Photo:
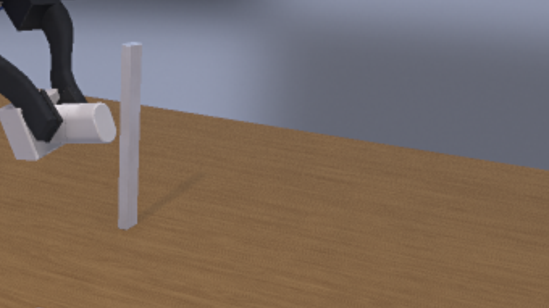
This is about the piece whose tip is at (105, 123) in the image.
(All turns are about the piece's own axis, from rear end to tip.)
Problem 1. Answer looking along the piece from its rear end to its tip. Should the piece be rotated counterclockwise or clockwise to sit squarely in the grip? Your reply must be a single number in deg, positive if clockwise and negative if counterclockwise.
-15
